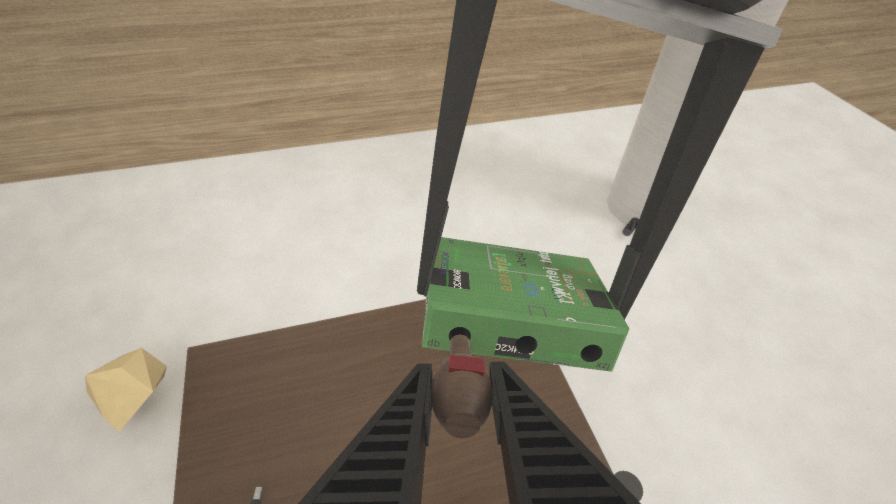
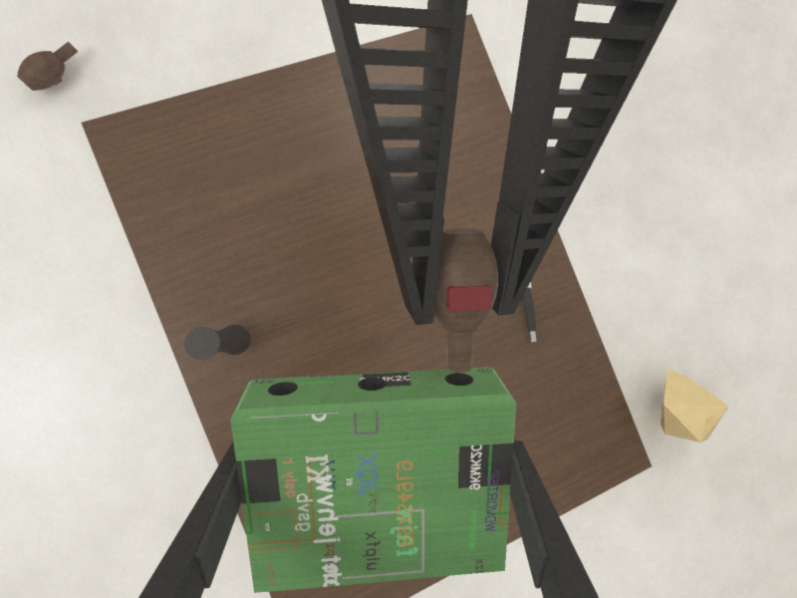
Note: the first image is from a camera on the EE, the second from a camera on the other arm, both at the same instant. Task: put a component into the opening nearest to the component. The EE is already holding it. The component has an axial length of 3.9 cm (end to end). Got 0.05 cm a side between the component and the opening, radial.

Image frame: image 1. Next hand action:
It's lined up and straight, so slide it straight in.
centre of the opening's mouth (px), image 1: (459, 336)
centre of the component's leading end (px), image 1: (459, 342)
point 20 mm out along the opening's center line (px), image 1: (460, 372)
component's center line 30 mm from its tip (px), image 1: (461, 403)
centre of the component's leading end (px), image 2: (459, 367)
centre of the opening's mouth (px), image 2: (459, 379)
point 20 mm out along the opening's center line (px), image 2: (460, 313)
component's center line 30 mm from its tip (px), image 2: (462, 264)
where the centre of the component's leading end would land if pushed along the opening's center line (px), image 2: (459, 379)
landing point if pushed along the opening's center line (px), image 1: (459, 336)

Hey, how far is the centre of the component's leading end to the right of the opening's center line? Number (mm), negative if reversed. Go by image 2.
0
